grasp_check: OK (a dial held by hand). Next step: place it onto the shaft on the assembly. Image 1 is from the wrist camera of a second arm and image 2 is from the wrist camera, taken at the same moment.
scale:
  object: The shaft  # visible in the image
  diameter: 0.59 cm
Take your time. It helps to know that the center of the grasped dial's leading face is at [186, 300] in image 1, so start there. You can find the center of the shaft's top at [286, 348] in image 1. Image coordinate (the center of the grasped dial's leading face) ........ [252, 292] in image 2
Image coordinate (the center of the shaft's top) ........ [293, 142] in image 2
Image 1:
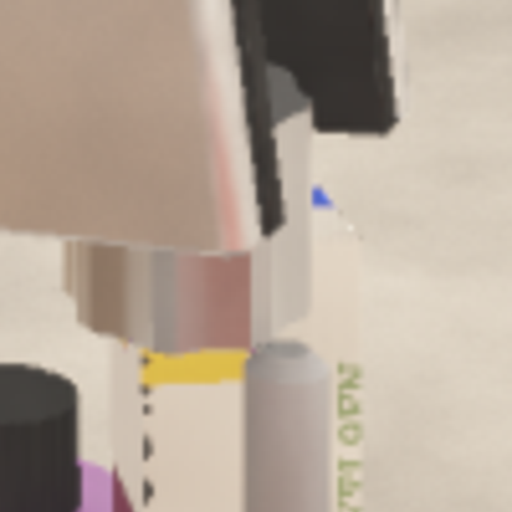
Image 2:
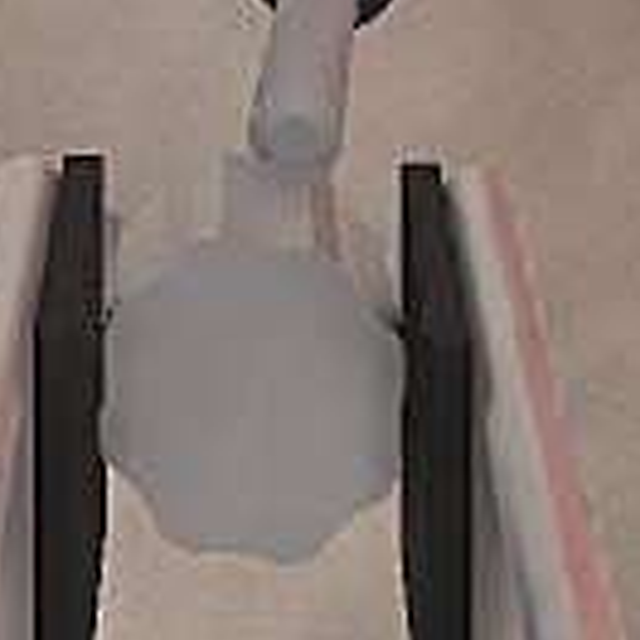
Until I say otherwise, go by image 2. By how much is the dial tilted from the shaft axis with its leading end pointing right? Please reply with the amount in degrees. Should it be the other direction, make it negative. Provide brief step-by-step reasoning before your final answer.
Leading end at [252, 292]
10 mm back along its center line: [252, 358]
If it were straight, that would be at [238, 364]
The difference has a component of 12.4 px right
At about 17.82 px/mm, that's 12.4 / 17.82 = 0.7 mm
Its rear end leans asin(0.7 / 10) = 4° that way, so its leading end points left
=> -4
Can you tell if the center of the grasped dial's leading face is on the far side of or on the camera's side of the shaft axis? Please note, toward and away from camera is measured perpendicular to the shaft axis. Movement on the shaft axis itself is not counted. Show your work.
Image 2: leading end at [252, 292], shaft at [293, 142]
Image 1: leading end at [186, 300], shaft at [286, 348]
Let g be the gap along the axis, d the offset away from image 2's camera, and s the offset to the right in image 2
s ≈ -0.9 mm
In image 2 it looks 8.9 mm out along the axis: 0.33 g + 0.95 d + 0.01 s = 8.9
In image 1 it looks 3.0 mm out along the axis: 0.93 g + 0.21 d - 0.3 s = 3.0
Solving: g = 0.9 mm, d = 9.1 mm
=> far side
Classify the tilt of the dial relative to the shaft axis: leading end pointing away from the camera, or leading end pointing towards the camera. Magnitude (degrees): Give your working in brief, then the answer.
If it were straight, the dial would be seen about 22° from end-on
It's seen about 20° from end-on
Its rear end leans 22 - 20 = 2° towards the camera, so its leading end points away from the camera
=> 2 degrees away
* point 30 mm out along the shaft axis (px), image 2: [257, 354]
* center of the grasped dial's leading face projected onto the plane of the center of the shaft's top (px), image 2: [253, 287]
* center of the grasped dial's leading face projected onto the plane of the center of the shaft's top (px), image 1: [186, 311]
